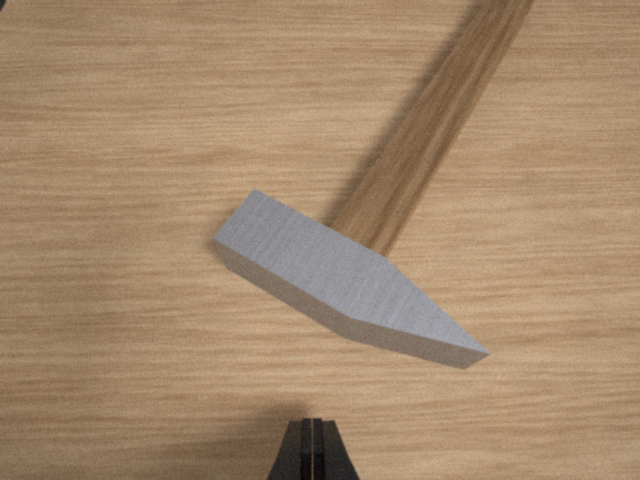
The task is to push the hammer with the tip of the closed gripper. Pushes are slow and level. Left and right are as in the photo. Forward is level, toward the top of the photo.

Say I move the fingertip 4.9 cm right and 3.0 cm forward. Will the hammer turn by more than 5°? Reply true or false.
true

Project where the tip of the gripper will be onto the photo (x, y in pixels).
(480, 327)

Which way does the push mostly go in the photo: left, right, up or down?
right

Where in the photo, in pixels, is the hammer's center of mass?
(344, 251)

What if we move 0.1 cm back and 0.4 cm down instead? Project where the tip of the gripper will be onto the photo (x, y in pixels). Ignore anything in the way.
(312, 443)

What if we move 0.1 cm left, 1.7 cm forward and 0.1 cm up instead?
(310, 371)
